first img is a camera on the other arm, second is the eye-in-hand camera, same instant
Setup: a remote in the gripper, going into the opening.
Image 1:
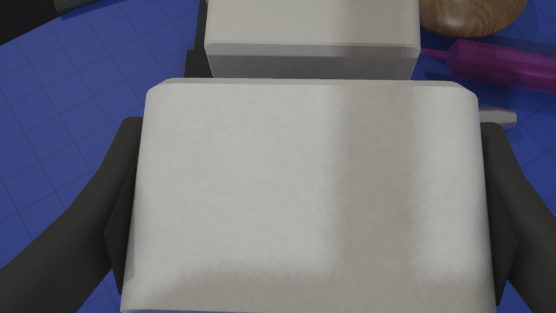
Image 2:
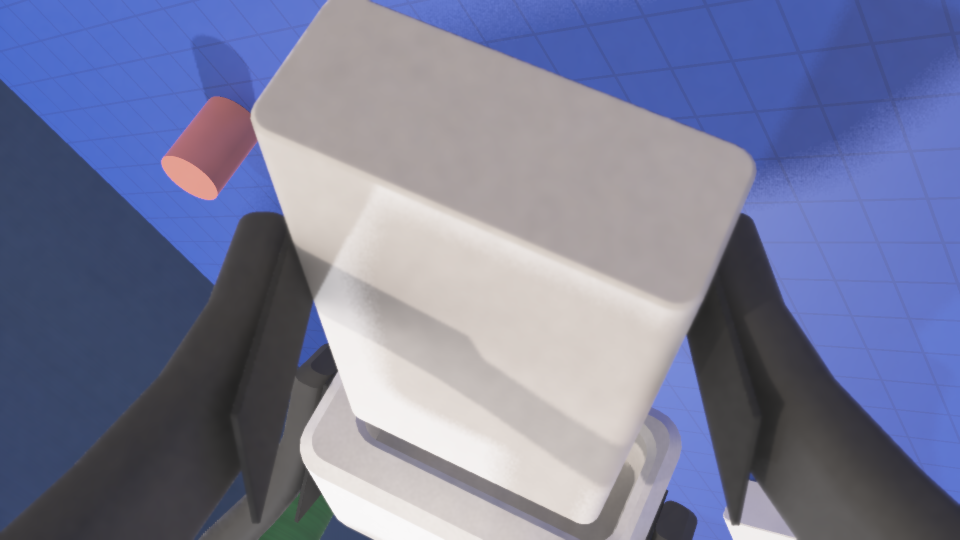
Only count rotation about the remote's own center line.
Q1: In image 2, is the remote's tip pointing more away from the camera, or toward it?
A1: Away
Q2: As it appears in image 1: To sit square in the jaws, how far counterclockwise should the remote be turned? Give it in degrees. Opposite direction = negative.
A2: -25.4
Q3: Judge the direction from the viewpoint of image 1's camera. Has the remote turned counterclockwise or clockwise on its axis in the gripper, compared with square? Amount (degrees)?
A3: Counterclockwise, 25.4°
